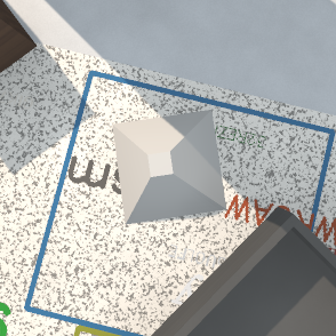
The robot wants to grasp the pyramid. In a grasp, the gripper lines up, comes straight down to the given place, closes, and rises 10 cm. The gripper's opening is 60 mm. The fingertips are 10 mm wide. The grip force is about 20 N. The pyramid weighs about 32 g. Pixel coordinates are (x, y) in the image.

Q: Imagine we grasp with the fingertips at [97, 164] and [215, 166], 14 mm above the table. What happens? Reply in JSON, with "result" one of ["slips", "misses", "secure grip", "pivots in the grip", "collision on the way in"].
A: {"result": "slips"}
